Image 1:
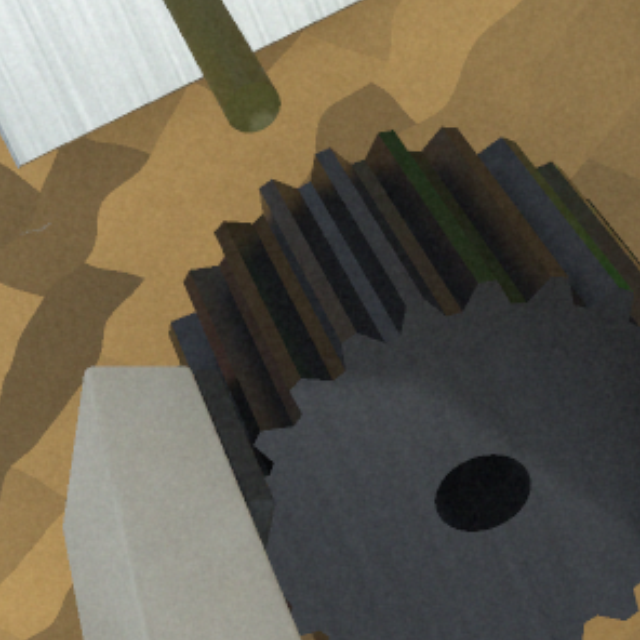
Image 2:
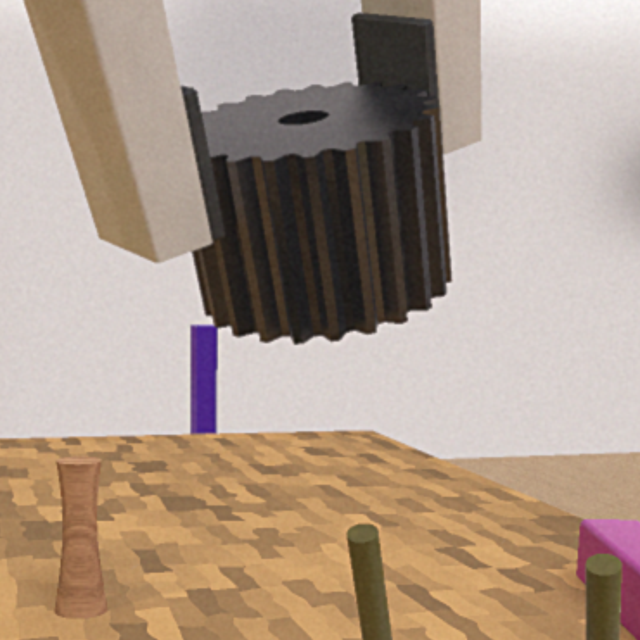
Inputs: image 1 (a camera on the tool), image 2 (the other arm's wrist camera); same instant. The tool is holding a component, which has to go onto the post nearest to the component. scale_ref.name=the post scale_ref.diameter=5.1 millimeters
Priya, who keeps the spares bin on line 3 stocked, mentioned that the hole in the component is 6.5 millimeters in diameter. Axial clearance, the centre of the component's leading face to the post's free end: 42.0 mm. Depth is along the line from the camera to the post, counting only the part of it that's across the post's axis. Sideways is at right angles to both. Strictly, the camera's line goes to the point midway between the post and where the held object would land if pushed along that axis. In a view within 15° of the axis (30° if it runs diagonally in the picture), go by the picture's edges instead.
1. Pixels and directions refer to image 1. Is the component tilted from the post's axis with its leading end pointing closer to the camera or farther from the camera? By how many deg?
0.0°
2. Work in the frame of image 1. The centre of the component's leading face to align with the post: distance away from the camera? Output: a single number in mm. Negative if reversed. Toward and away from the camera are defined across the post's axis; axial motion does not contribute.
0.1
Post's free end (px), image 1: (253, 107)
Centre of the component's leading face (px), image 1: (387, 328)
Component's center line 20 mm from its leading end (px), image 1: (470, 471)
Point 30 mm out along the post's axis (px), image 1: (339, 259)
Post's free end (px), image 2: (362, 532)
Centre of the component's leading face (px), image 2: (327, 287)
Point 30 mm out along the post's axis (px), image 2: (338, 364)
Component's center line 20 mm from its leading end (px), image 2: (306, 139)
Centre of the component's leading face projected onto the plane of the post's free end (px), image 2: (362, 534)
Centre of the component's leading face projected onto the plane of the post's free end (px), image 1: (258, 103)
